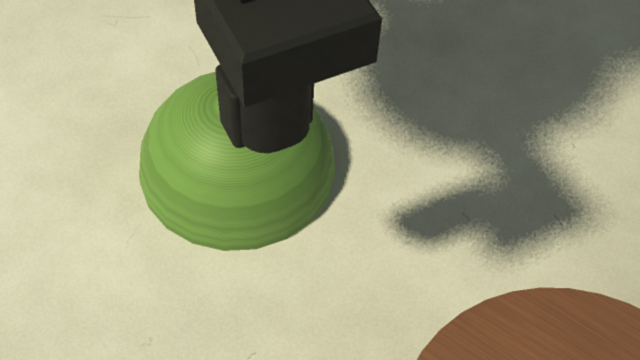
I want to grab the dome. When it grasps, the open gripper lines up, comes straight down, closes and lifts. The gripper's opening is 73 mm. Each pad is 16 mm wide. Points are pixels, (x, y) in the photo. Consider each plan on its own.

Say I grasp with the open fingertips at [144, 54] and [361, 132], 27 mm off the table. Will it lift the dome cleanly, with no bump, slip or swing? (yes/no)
no

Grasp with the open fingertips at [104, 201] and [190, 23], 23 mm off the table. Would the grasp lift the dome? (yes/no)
no
